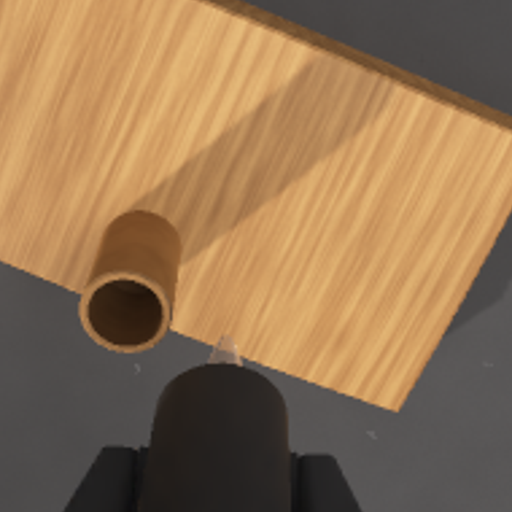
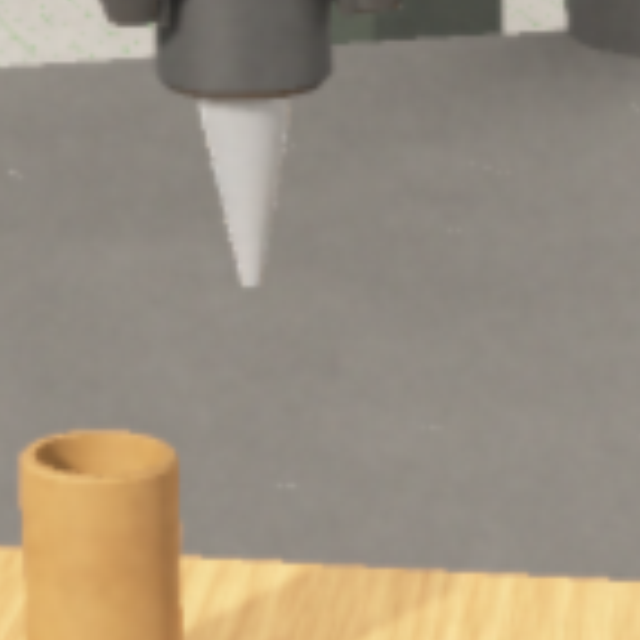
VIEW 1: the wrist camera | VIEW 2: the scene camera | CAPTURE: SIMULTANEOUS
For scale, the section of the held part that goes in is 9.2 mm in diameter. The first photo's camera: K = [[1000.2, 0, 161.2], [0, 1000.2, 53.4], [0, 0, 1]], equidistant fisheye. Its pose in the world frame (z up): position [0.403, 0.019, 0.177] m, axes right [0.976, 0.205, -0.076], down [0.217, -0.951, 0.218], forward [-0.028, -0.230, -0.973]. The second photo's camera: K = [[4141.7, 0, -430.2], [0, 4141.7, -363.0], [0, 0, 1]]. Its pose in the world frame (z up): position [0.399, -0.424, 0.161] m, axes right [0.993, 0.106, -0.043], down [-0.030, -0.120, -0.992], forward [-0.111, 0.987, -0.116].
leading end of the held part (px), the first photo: (226, 340)
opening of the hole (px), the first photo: (125, 313)
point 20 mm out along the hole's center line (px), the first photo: (109, 380)
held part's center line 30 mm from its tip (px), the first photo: (217, 467)
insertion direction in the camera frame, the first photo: [0.08, -0.22, 0.97]
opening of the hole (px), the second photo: (98, 454)
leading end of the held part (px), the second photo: (251, 283)
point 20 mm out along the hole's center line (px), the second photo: (92, 240)
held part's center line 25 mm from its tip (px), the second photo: (242, 17)
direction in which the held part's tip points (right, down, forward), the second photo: [0.05, 0.99, 0.12]
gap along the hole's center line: 14.0 mm
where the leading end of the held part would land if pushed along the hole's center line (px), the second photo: (255, 429)
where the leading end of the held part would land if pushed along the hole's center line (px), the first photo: (227, 295)

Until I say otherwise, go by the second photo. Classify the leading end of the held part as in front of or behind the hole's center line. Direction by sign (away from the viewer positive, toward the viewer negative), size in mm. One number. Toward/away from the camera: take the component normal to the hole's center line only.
7.2

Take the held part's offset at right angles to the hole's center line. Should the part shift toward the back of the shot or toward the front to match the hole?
Toward the front
